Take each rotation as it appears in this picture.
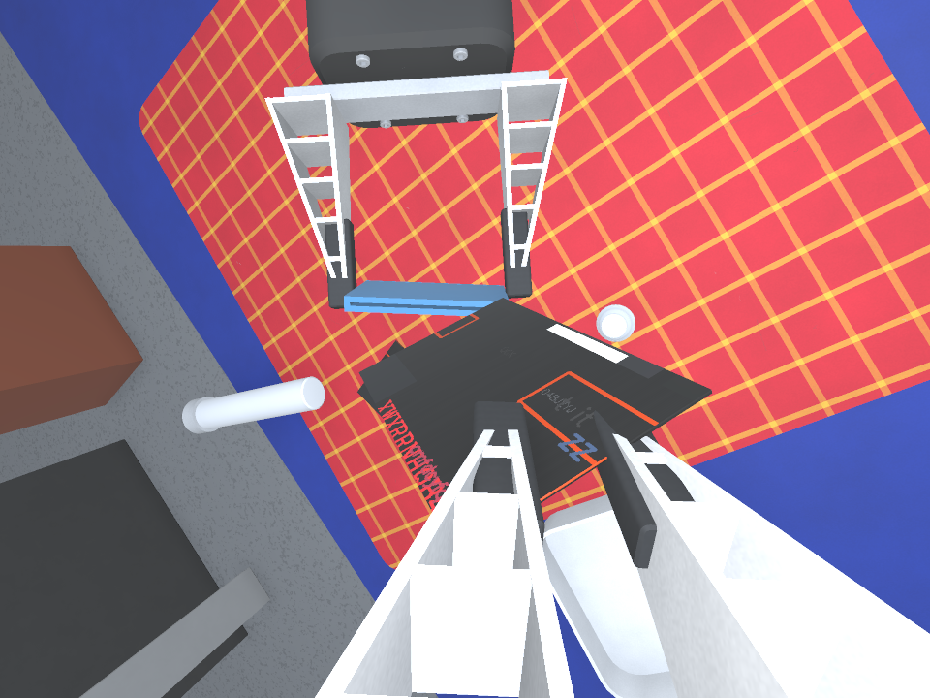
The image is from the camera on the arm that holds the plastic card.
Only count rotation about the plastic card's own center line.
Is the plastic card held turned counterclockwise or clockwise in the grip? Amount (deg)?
24° counterclockwise
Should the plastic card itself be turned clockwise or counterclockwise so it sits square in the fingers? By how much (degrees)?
24° clockwise
